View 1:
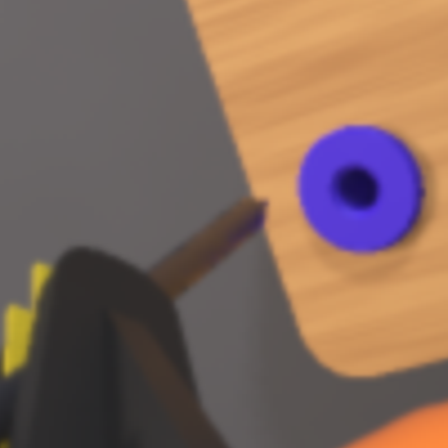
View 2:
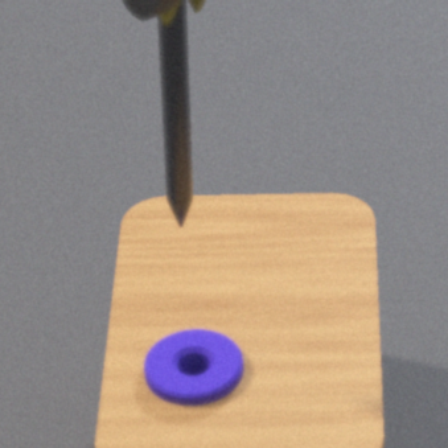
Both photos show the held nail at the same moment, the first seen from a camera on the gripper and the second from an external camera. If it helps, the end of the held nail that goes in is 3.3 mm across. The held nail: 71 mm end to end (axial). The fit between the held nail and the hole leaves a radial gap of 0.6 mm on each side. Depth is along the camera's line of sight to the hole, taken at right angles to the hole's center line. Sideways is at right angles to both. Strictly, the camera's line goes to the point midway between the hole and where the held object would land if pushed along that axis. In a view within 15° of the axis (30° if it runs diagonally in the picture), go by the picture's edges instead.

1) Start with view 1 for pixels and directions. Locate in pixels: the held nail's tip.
[265, 201]

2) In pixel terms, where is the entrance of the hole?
[356, 191]

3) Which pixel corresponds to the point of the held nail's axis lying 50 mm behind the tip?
[25, 392]

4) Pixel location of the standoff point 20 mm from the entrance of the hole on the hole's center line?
[281, 227]

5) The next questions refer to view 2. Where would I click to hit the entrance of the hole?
[193, 360]

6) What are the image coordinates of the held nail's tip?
[181, 225]

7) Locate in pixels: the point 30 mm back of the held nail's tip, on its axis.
[173, 42]

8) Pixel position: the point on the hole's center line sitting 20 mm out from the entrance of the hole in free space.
[180, 249]

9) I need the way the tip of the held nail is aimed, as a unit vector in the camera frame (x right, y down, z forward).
[-0.09, 0.64, 0.76]

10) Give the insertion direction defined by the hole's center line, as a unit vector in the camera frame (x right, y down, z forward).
[-0.02, 0.71, 0.71]

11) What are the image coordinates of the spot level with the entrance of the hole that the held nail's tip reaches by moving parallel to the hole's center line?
[194, 346]

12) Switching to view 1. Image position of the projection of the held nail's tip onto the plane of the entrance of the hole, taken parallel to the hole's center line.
[347, 165]

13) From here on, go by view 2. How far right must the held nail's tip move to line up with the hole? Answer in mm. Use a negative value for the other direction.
-0.4

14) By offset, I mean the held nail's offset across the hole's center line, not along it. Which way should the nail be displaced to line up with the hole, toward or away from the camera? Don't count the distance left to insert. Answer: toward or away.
toward

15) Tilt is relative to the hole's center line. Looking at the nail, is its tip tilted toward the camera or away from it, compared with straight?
away

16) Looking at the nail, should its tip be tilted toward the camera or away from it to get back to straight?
toward

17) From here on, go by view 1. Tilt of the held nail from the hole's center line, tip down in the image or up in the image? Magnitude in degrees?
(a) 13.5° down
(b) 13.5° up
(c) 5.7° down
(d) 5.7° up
d
